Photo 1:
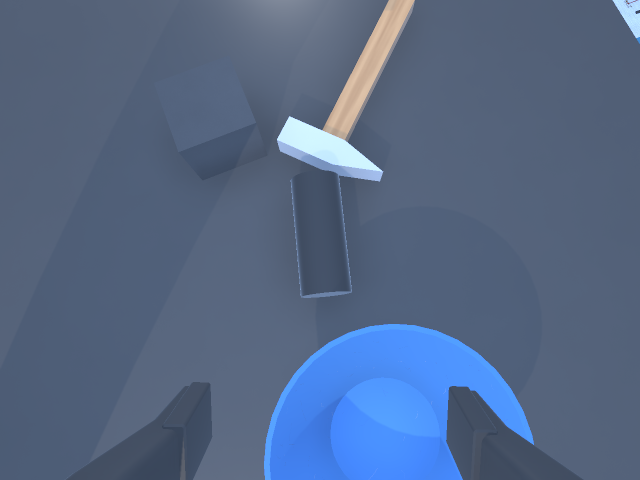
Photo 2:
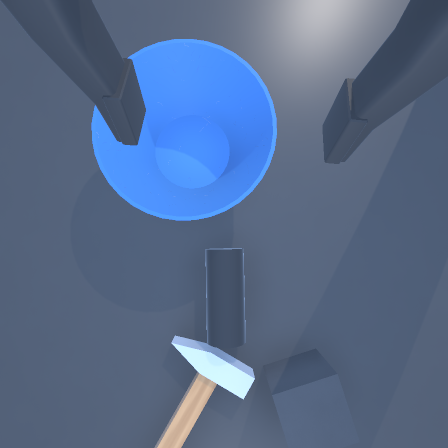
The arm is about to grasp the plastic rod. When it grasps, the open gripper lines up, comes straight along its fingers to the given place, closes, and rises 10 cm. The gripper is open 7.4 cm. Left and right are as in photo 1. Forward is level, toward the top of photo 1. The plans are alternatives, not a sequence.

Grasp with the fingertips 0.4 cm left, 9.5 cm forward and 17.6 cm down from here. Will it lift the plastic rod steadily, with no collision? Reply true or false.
false

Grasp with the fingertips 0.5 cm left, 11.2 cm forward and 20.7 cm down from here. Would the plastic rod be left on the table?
No.

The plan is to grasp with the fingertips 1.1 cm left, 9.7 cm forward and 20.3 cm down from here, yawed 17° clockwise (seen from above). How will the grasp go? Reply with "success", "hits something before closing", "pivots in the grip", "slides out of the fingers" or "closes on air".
success

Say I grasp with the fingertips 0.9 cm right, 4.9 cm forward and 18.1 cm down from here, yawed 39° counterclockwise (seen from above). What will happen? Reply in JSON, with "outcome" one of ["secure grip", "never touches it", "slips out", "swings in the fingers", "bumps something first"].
{"outcome": "bumps something first"}

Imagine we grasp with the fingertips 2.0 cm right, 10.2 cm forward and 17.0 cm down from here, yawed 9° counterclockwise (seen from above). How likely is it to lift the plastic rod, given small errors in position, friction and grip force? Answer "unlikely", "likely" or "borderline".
unlikely
